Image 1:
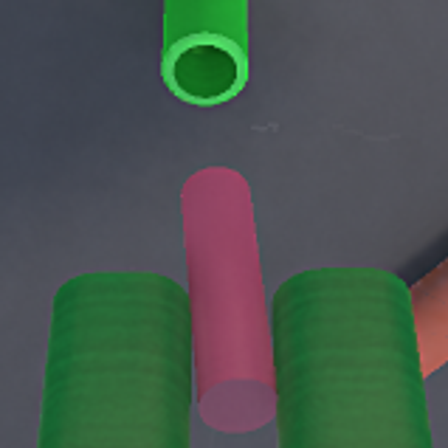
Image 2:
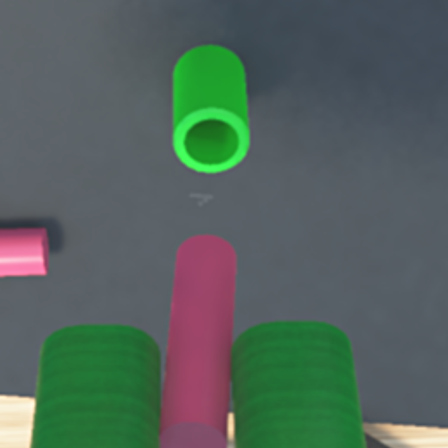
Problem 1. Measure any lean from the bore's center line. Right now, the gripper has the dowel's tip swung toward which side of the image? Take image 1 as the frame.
Left

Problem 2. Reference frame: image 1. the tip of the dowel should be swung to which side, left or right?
right

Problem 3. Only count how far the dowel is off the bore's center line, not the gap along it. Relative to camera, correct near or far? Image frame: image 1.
Far

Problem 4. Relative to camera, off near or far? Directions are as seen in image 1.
Near

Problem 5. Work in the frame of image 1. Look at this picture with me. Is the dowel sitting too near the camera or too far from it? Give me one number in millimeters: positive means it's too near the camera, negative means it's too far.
+1 mm

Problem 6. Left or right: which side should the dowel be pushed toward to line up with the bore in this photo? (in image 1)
left

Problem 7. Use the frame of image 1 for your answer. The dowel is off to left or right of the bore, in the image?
Right

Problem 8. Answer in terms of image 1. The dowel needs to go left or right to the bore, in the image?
Left
